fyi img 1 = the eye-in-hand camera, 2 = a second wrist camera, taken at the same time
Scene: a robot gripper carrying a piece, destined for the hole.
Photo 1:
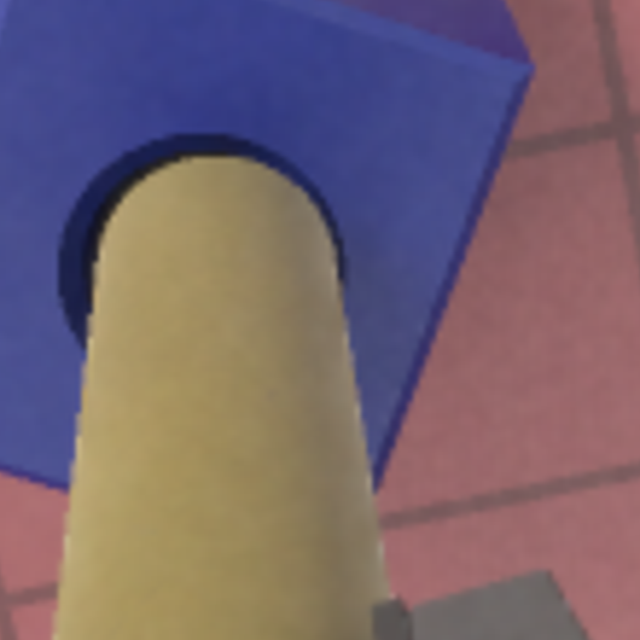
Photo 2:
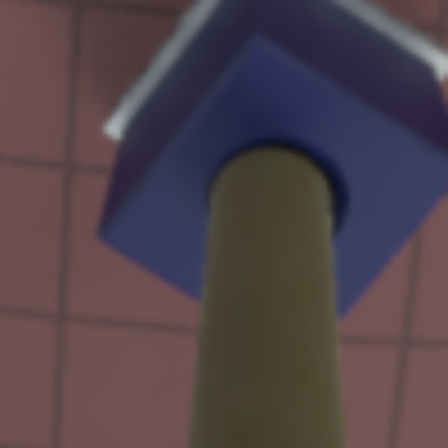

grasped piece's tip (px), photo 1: [216, 272]
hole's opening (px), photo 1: [201, 272]
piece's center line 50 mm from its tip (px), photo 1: [223, 548]
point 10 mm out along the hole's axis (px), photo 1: [202, 322]
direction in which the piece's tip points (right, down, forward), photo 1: [-0.01, -0.30, 0.95]
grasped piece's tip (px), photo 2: [270, 201]
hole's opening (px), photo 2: [277, 200]
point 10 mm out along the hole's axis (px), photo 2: [278, 233]
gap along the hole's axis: 0.4 mm
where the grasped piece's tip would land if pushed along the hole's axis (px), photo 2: [270, 200]
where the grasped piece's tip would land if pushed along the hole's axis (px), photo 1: [216, 270]
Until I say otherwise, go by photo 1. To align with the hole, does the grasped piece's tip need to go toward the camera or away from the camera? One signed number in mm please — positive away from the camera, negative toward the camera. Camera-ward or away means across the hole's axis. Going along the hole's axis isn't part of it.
0.1
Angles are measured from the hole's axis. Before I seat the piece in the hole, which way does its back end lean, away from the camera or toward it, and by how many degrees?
Toward the camera, by 2 degrees.
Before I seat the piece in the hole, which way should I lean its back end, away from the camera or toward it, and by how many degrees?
Away from the camera, by 2 degrees.
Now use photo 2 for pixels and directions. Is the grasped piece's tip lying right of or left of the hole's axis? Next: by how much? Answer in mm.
left, 0.9 mm
